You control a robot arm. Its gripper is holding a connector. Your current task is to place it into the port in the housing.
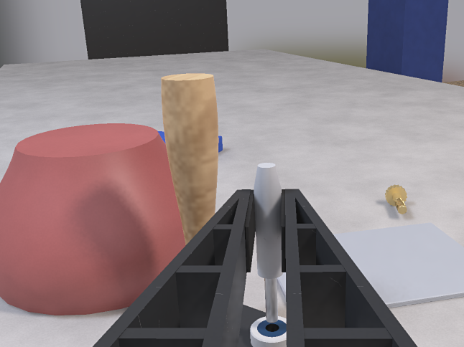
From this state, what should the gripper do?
It's lined up and straight, so push it straight in.

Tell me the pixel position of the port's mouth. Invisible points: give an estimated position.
(272, 327)

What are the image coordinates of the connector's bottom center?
(272, 320)

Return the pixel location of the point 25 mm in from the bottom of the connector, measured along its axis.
(269, 252)

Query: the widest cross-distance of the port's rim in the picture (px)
14 px

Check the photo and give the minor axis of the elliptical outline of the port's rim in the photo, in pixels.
8 px

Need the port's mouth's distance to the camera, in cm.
17.9 cm

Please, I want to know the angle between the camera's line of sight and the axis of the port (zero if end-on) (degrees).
55.1°

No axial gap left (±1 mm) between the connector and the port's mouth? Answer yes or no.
no

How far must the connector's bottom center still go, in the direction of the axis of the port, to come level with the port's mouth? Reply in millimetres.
3 mm

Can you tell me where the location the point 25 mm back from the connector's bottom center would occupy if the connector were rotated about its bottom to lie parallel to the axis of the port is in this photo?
(270, 252)
